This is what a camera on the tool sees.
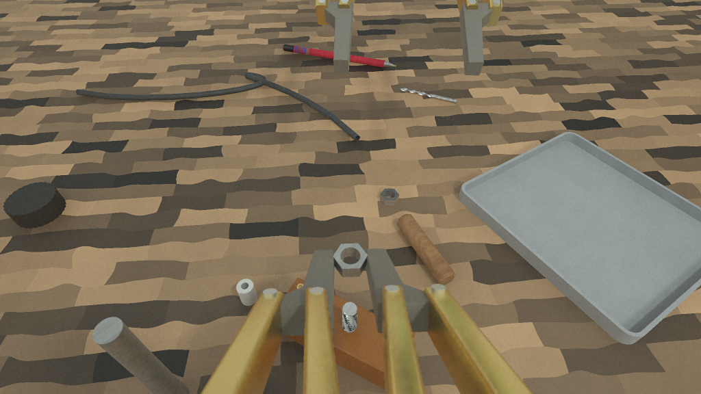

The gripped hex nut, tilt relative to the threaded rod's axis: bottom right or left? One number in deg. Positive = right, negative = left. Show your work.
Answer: Bottom at (350, 264)
10 mm back along its center line: (350, 251)
If it were straight, that would be at (350, 251)
The difference has a component of 0.1 px right
At about 2.39 px/mm, that's 0.1 / 2.39 = 0.0 mm
Its top leans asin(0.0 / 10) = 0° that way
Answer: 0

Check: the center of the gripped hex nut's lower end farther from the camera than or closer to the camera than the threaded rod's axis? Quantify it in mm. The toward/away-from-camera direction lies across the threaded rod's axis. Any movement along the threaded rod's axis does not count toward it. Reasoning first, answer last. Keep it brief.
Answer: Bottom at (350, 264), threaded rod at (349, 308)
Gap along the axis ≈ 40.3 mm
Pushed straight on, it lands at (349, 308)
Its miss has a component of 0.3 px farther from the camera
Scale that way ≈ 1.8 px/mm
Offset = 0.3 / 1.8 = 0.2 mm
Answer: farther, 0.2 mm
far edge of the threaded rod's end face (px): (349, 301)
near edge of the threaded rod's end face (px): (349, 315)
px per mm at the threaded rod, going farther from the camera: 1.8
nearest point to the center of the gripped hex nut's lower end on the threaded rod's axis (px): (350, 264)
